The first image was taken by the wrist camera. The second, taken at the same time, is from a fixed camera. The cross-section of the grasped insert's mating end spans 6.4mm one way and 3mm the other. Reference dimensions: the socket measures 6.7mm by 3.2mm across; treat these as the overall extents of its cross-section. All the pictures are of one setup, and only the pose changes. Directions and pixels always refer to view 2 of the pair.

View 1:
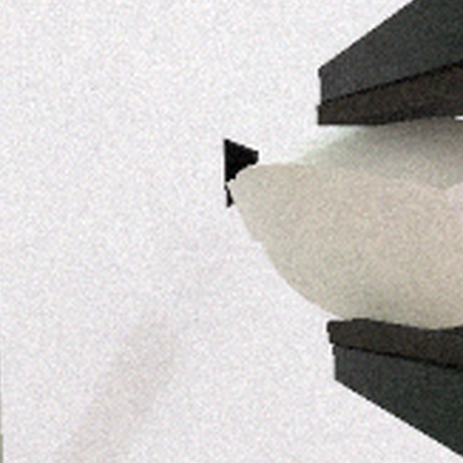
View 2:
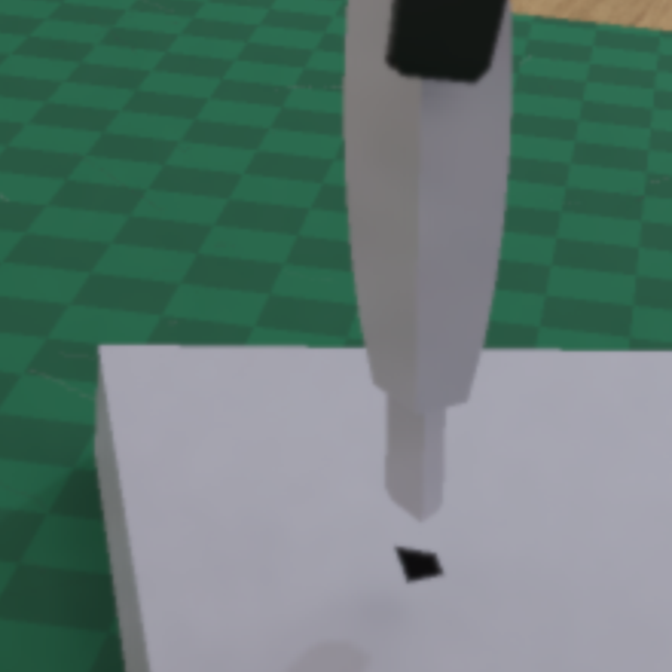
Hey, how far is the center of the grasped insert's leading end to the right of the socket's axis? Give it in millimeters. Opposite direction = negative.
-0.7
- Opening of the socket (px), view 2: (420,564)
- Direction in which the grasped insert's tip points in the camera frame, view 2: [-0.03, 0.90, 0.45]

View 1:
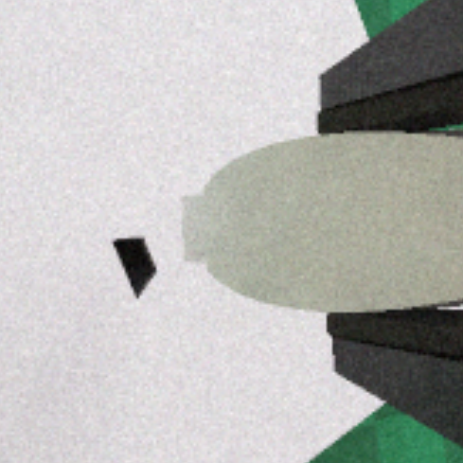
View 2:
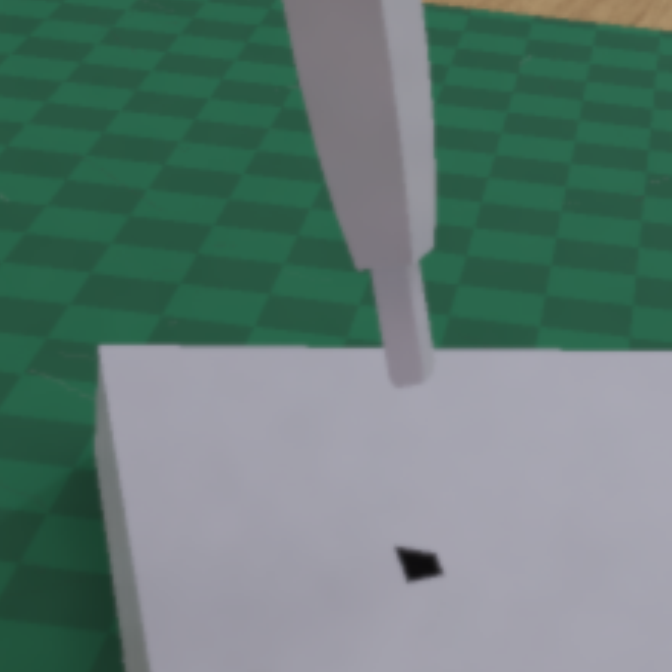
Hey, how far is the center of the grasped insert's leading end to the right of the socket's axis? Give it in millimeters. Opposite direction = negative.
-2.0
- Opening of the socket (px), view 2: (420,564)
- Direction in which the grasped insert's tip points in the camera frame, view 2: [0.15, 0.95, 0.27]

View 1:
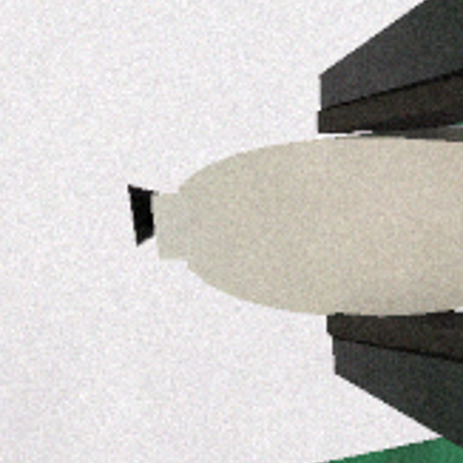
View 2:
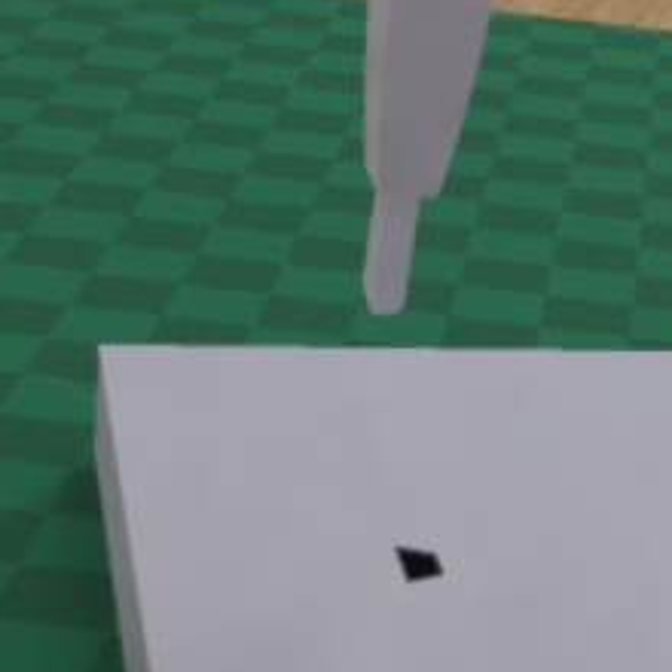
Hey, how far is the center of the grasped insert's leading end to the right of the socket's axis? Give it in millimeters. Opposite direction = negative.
-5.4
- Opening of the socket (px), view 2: (420,564)
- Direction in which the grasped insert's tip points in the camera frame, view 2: [-0.15, 0.91, 0.39]

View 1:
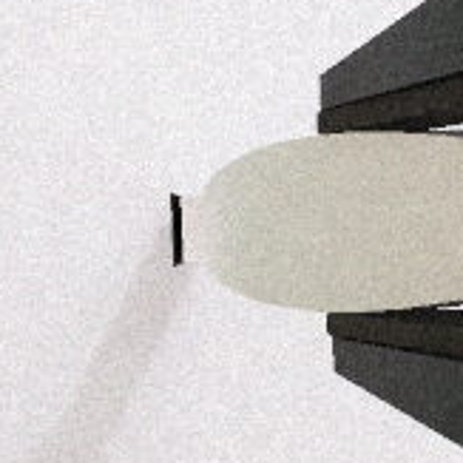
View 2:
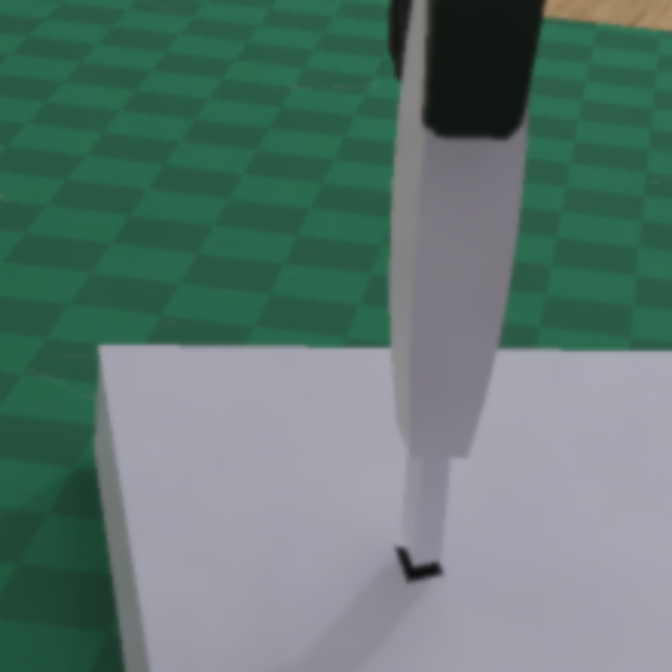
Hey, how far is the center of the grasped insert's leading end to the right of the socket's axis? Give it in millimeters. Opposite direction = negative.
0.0
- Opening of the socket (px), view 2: (420,564)
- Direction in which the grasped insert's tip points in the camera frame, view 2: [-0.09, 0.91, 0.41]
